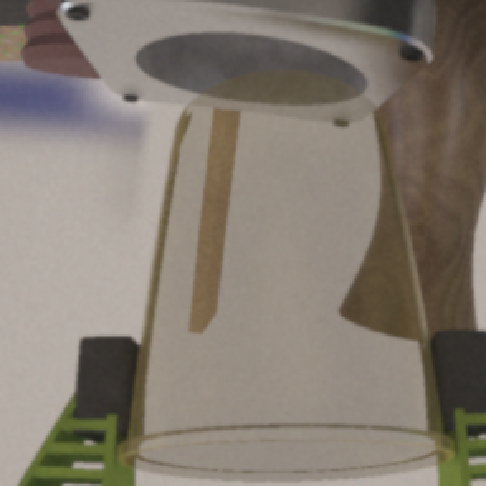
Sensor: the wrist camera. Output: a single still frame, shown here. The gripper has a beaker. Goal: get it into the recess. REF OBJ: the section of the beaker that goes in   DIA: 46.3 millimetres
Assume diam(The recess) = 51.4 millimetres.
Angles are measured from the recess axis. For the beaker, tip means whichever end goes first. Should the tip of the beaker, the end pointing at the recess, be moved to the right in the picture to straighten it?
Yes
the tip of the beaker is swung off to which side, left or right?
left
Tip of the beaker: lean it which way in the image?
Right
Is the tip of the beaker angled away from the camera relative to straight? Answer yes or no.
yes
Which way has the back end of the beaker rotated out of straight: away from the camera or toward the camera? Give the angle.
Toward the camera, 28°
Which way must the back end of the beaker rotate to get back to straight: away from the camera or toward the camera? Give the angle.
Away from the camera, 28°
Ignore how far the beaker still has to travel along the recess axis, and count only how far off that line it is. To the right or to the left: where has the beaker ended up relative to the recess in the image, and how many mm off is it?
To the right, 8.4 mm
